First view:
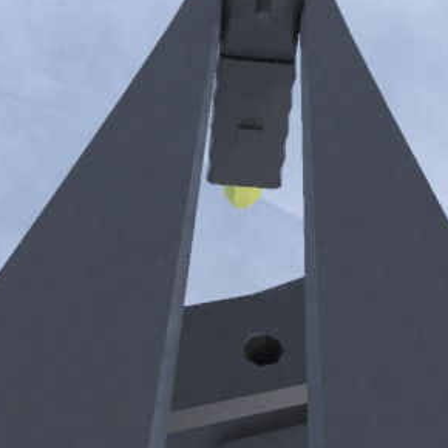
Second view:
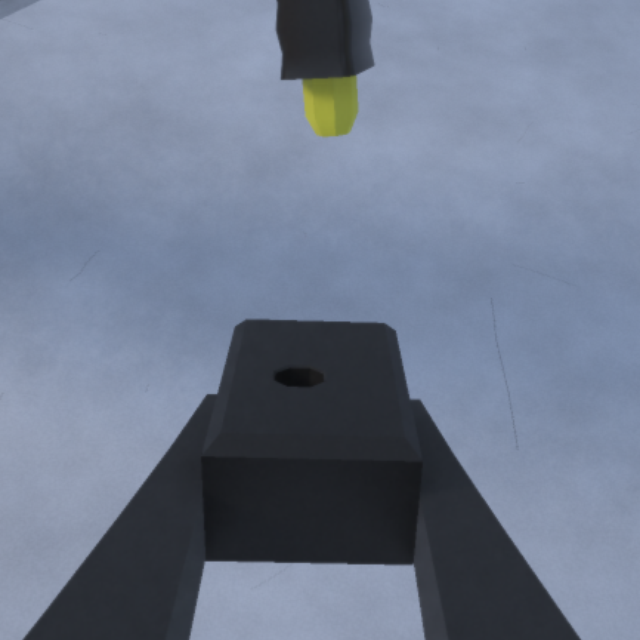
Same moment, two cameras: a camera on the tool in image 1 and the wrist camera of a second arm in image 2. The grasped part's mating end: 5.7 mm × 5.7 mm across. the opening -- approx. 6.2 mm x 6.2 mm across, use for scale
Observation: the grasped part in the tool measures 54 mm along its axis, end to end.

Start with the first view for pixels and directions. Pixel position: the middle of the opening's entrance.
(263,348)
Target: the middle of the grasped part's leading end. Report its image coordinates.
(241,199)
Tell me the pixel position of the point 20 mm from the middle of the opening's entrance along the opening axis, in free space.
(269,255)
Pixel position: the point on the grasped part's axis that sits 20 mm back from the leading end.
(252,96)
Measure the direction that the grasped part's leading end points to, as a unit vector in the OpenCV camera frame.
[-0.10, 0.84, 0.52]
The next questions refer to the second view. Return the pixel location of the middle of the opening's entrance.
(299,375)
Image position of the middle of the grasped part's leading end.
(333,133)
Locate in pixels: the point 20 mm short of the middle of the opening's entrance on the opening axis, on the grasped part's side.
(302,218)
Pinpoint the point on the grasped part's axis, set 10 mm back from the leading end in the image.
(326,39)
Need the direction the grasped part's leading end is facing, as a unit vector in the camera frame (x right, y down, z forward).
[0.07, 0.88, 0.47]
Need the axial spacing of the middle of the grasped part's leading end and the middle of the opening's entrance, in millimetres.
29.0
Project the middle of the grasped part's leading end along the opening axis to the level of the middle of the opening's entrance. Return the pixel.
(326,364)
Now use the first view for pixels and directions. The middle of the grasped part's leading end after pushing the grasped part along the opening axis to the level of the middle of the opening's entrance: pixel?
(235,337)
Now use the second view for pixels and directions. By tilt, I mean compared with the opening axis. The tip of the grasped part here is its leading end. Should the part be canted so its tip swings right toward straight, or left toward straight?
Left
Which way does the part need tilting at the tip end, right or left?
Left
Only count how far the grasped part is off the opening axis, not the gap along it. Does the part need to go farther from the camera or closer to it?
Closer to the camera, by 3.9 mm.
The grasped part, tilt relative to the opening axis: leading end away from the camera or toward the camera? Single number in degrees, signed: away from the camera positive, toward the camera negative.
1
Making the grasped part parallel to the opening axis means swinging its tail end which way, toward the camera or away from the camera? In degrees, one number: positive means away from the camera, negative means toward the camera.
1
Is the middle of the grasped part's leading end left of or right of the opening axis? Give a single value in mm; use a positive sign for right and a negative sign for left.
3.4
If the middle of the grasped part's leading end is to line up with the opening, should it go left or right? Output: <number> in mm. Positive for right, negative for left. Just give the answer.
-3.4
